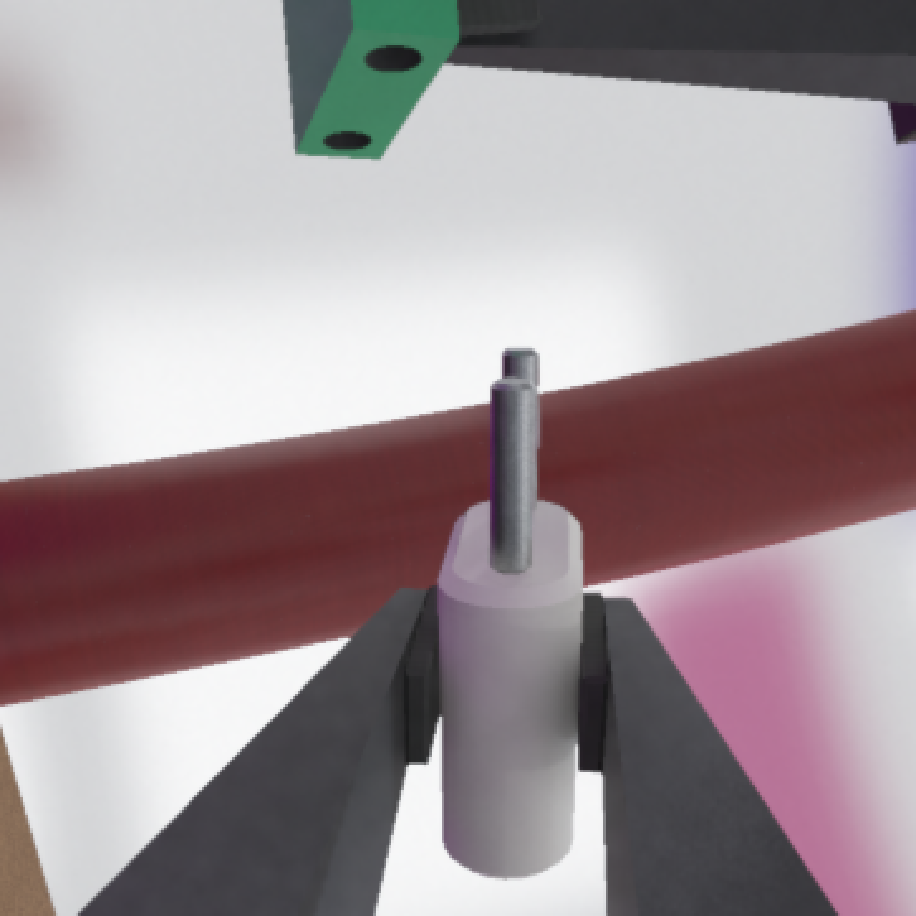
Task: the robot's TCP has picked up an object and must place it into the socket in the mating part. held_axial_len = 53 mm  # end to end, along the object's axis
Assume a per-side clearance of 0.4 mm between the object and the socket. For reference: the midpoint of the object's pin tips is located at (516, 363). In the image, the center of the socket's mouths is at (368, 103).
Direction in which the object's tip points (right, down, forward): [0.02, -0.93, -0.36]
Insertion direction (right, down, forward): [-0.08, -1.00, -0.03]
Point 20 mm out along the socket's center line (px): (385, 309)

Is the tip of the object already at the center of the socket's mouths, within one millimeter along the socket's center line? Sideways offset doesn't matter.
No
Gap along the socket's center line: 25.3 mm
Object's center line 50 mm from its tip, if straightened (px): (555, 844)
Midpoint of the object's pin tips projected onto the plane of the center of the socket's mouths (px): (496, 116)
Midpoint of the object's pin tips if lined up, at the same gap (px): (390, 363)

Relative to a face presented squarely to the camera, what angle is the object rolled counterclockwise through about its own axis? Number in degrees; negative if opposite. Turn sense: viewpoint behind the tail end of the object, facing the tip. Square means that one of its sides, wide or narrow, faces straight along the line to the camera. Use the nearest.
2

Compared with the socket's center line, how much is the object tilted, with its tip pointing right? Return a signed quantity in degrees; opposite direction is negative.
4

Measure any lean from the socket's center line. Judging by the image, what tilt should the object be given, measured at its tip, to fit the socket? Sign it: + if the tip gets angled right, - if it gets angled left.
-4°

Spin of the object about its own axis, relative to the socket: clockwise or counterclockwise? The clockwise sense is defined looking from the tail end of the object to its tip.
Counterclockwise

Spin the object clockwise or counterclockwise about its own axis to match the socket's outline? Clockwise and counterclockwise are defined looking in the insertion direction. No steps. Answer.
Clockwise

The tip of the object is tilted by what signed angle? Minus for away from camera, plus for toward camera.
+20°

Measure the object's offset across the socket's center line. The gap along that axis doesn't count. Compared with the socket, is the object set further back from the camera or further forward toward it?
Further back

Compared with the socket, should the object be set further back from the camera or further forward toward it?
Further forward
